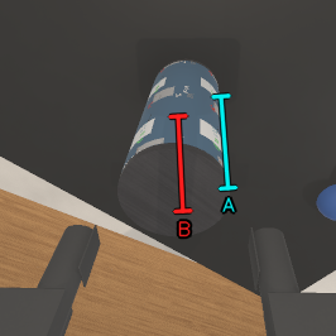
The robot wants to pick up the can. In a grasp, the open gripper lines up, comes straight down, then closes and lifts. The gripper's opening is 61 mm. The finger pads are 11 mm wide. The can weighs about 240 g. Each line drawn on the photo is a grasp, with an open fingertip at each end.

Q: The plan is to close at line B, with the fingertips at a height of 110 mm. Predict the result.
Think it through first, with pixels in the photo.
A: Open fingertips: (178, 116) and (182, 211)
Way in: clear.
The fingers overlap it by 24 mm from their tips.
Width at the pads: 52 mm
Once gripped, the pads press on it head-on.
Weight: about 240 g
Center of mass: (181, 129), 2 mm horizontally from the middle of where it's gripped
The pads can hold that.
Answer: It's held firmly, and lifts cleanly.
